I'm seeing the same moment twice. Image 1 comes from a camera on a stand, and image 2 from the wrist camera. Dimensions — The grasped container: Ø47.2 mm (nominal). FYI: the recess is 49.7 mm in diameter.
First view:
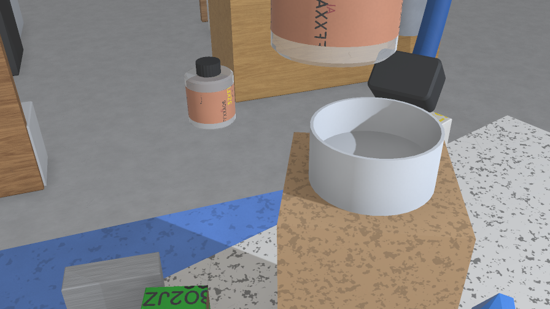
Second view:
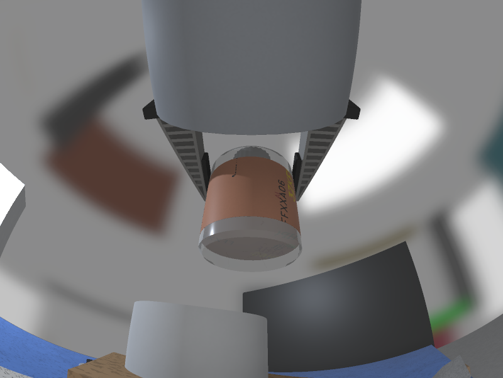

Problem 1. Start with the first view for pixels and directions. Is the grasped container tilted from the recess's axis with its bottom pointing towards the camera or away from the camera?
Towards

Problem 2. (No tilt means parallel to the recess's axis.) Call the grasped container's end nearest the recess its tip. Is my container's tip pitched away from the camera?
No.

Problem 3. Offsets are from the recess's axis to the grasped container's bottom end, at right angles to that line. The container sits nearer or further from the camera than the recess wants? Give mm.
Further, 5.3 mm.

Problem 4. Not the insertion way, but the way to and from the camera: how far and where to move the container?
5.3 mm closer to the camera

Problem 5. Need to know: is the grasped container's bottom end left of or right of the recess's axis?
Left
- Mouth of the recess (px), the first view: [376, 125]
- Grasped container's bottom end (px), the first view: [332, 48]
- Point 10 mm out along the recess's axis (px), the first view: [378, 102]
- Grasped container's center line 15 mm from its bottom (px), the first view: [335, 8]
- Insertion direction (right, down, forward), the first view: [0.01, 0.85, 0.52]
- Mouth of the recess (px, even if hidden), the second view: [199, 317]
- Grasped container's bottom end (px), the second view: [249, 258]
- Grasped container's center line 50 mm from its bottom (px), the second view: [251, 176]
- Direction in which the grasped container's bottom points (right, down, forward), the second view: [-0.02, 0.77, -0.64]
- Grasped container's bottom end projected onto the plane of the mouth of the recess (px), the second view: [249, 321]
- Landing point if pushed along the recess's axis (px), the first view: [329, 116]

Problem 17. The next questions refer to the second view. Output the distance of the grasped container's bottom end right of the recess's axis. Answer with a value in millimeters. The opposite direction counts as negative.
19.6
